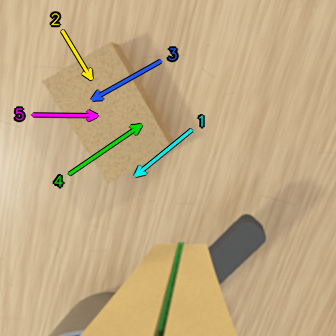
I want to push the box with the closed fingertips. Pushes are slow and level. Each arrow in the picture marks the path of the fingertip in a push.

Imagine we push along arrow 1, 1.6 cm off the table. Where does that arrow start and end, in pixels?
From (191, 130) to (136, 175)

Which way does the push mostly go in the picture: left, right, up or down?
left

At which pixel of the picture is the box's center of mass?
(113, 114)

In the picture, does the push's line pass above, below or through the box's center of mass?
Below it

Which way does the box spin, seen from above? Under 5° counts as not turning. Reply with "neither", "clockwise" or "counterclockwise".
clockwise
